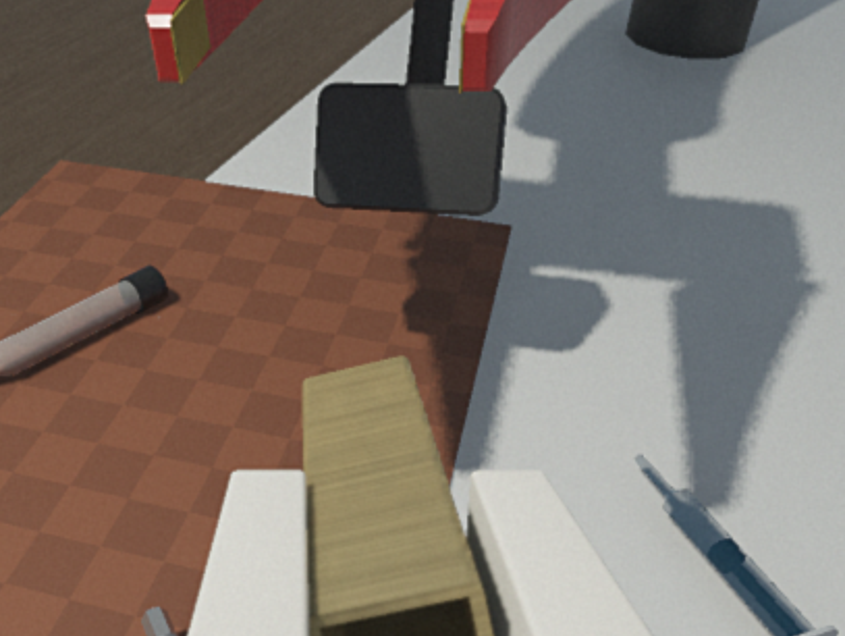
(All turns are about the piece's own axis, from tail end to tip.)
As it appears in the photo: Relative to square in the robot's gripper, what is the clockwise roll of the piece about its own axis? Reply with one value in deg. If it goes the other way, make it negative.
-14
